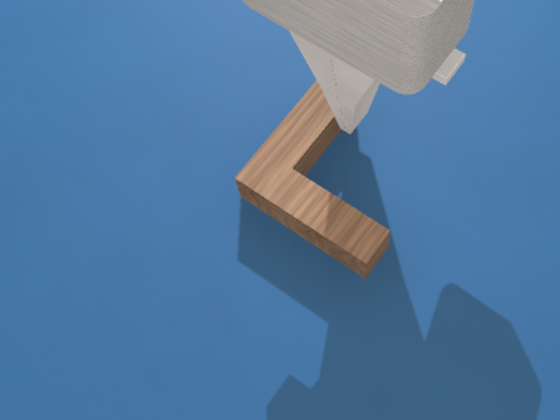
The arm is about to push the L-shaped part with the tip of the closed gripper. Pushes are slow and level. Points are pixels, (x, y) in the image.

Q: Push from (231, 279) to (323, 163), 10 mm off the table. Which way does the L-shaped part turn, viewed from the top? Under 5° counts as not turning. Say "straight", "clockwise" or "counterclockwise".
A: straight
